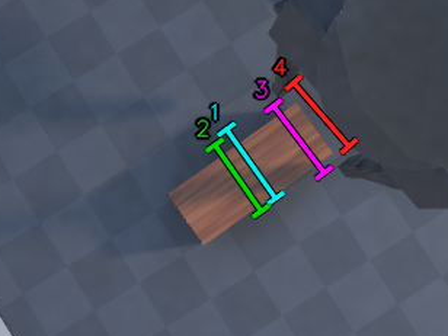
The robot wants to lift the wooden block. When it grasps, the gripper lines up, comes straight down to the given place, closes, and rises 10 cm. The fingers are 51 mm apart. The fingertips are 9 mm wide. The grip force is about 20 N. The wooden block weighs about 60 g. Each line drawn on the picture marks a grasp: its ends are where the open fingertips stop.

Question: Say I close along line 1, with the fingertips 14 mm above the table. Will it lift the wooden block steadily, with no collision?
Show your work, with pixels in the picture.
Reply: Open fingertips: [226, 129] and [275, 198]
Way in: clear.
The fingers overlap it by 16 mm from their tips.
Width at the pads: 35 mm
Once gripped, the pads press on it head-on.
Weight: about 60 g
Center of mass: [247, 174], 6 mm horizontally from the middle of where it's gripped
The pads can hold that.
Answer: Yes.
